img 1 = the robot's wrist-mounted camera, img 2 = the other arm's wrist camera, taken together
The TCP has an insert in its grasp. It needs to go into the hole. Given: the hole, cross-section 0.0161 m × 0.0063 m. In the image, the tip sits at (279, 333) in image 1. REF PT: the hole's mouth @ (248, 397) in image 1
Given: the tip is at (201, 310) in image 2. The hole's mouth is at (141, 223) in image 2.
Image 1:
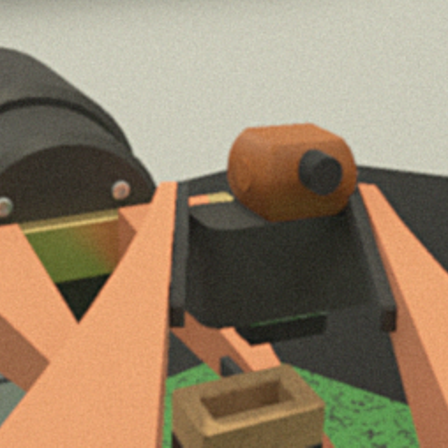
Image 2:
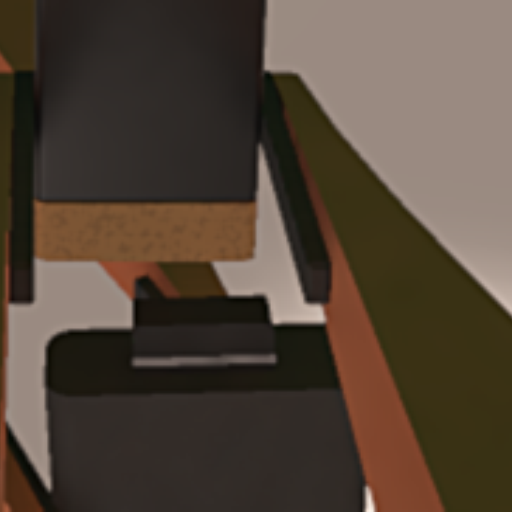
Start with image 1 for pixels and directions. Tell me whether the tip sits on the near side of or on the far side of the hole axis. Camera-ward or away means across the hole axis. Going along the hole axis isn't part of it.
far side

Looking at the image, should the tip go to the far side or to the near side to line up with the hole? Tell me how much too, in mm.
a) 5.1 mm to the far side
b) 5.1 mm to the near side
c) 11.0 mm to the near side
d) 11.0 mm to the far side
b

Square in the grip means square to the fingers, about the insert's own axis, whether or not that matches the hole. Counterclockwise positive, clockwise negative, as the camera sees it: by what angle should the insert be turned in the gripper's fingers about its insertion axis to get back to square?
-27°

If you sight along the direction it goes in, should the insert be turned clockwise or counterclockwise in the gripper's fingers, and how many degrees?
Clockwise, 27 degrees

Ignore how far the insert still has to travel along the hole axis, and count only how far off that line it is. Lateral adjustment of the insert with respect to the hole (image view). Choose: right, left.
Left

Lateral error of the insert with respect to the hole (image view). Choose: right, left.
Right

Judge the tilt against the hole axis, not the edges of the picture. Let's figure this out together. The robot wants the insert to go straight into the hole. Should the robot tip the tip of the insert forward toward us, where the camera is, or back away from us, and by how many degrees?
Back away from us, 4 degrees.

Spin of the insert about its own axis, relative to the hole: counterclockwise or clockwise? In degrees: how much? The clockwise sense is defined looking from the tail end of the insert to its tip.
counterclockwise, 2 degrees
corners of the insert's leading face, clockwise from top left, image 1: (235, 332), (306, 320), (323, 333), (250, 347)
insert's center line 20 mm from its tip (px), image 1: (287, 227)
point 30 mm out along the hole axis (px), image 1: (255, 241)
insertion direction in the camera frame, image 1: [-0.03, 0.98, 0.21]
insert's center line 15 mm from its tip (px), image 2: (205, 423)
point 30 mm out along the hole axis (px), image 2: (136, 441)
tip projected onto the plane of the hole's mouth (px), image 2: (204, 233)
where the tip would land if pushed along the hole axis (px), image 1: (277, 383)
